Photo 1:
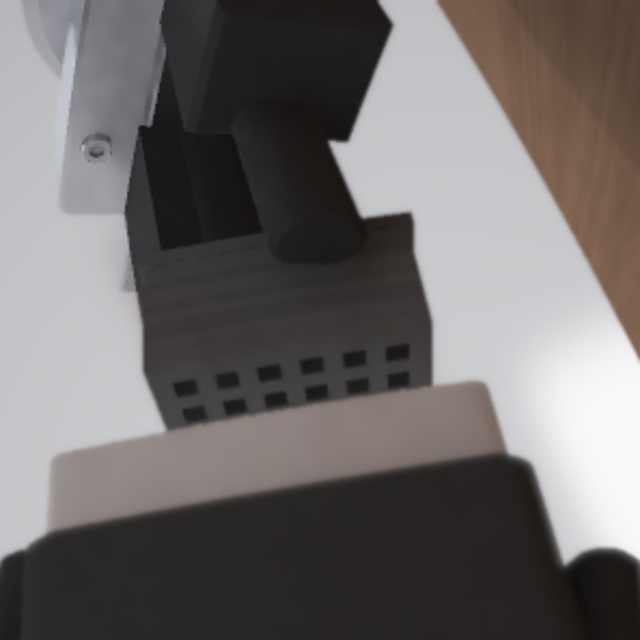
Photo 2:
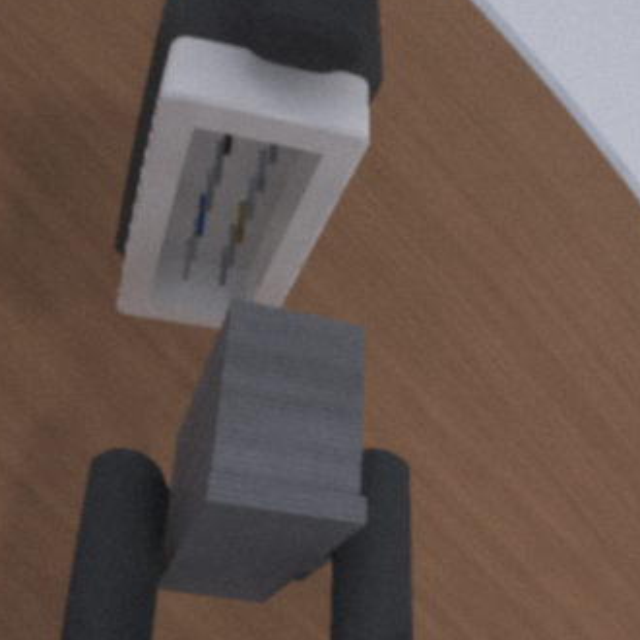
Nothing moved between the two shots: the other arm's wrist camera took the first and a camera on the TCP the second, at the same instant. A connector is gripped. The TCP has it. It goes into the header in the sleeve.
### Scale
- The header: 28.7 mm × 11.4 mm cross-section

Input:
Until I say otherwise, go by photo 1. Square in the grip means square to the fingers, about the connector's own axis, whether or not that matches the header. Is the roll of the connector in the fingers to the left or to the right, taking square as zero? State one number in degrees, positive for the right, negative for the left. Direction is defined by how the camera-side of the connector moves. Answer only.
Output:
-21

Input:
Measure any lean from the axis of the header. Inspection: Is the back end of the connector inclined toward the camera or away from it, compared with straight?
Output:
The back end is inclined 3° toward the camera.

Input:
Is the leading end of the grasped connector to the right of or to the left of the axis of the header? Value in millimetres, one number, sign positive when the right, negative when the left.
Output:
2.3

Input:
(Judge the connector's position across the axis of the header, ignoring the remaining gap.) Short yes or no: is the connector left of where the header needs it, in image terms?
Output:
No

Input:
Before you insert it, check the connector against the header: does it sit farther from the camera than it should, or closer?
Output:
Farther

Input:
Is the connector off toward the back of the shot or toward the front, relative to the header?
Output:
Toward the back
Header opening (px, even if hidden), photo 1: [279, 478]
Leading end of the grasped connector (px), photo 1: [293, 383]
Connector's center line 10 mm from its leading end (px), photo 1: [285, 312]
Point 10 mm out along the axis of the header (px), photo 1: [270, 392]
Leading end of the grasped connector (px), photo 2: [256, 387]
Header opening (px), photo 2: [222, 237]
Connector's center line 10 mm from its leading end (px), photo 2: [247, 487]
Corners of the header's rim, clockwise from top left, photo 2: [193, 127], [323, 154], [244, 319], [146, 303]
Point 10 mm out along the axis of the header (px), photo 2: [214, 322]
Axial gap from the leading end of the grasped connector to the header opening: 15.0 mm
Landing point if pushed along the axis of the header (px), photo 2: [263, 257]
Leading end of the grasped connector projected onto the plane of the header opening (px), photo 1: [310, 506]

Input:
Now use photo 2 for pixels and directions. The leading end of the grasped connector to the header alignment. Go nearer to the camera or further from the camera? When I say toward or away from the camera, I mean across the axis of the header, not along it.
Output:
Nearer

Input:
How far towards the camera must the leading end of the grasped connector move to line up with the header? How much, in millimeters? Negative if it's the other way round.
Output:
2.9
